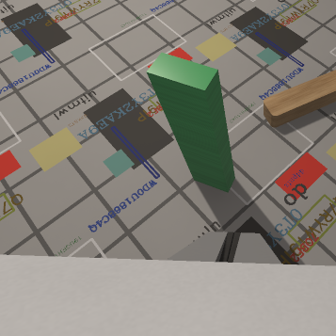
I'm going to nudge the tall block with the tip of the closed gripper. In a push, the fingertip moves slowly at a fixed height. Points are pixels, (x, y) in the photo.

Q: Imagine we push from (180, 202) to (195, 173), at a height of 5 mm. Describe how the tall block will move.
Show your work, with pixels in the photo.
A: In the photo, it goes mostly up.
The center of mass is at (202, 139). Projected to the push's height, it's at (213, 176).
The push's line passes left of the center of mass.
Pushing up, left of the center of mass, turns it clockwise.
Answer: It slides, and turns clockwise by about 25° (seen from above).
